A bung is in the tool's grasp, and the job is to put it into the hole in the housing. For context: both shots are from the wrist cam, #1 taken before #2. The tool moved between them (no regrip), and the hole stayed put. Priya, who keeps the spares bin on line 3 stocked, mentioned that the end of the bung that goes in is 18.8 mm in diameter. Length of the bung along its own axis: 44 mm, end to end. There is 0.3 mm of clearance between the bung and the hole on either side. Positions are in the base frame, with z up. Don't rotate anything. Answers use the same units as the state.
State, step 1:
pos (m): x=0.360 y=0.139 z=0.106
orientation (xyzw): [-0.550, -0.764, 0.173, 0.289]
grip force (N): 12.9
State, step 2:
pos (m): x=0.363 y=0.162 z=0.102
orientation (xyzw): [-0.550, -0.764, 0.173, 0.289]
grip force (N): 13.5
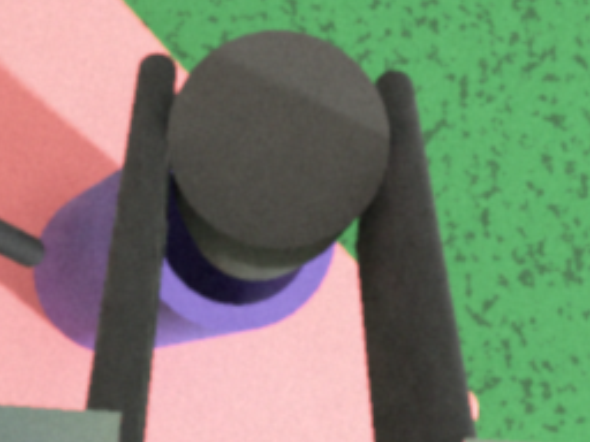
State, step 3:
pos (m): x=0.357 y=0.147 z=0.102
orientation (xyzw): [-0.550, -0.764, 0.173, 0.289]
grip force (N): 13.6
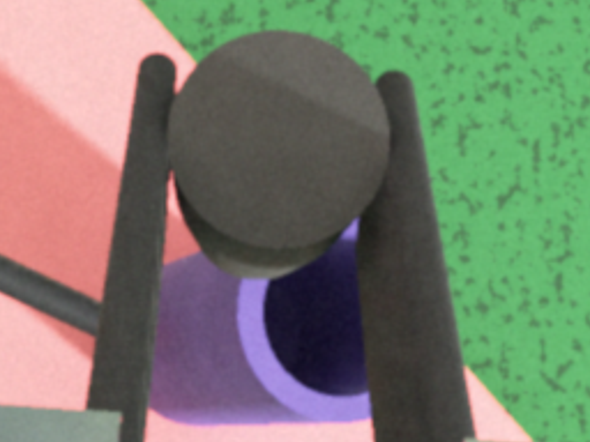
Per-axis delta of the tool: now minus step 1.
x=-0.003 y=0.008 z=-0.004

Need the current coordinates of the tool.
x=0.357 y=0.147 z=0.102

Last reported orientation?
[-0.550, -0.764, 0.173, 0.289]
